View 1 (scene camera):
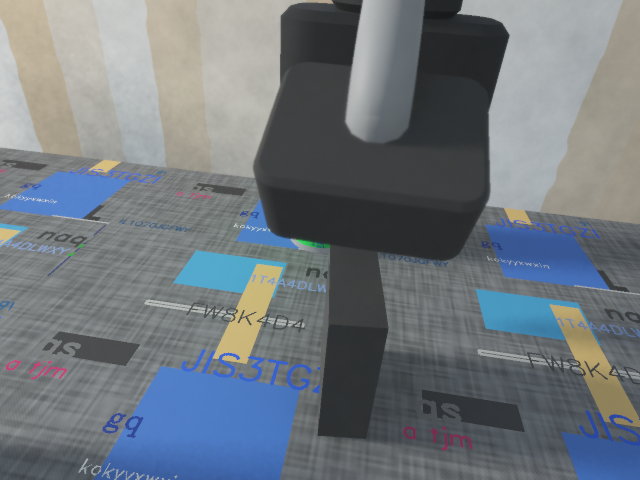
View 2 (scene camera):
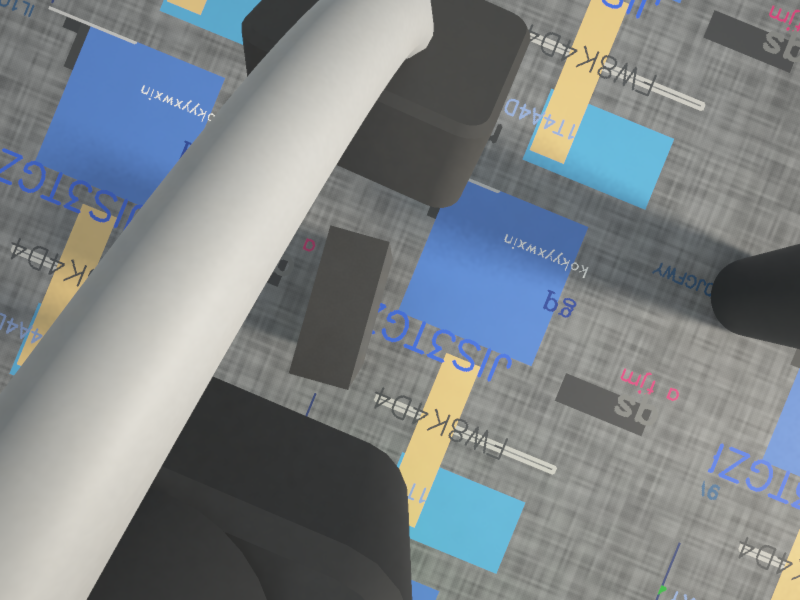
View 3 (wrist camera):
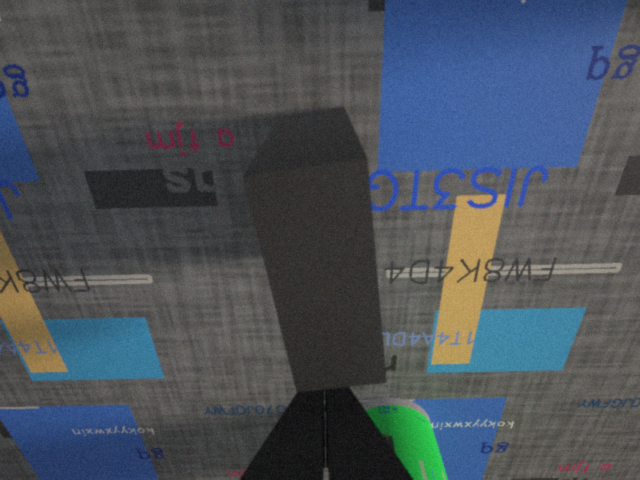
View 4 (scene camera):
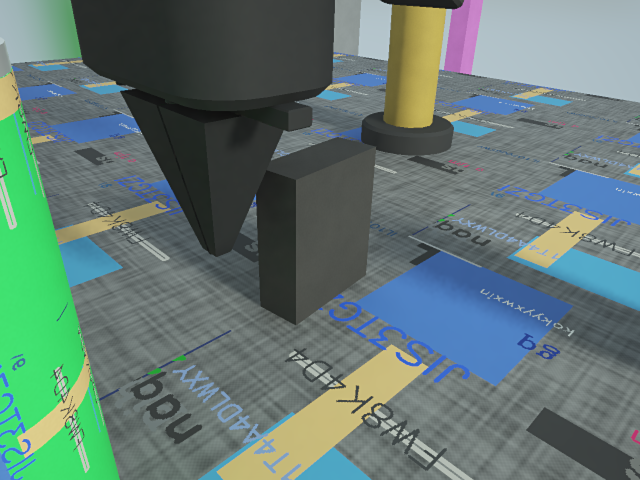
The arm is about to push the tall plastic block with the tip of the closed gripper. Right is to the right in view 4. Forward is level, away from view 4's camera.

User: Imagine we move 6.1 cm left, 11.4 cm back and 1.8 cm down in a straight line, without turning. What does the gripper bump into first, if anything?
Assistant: The can
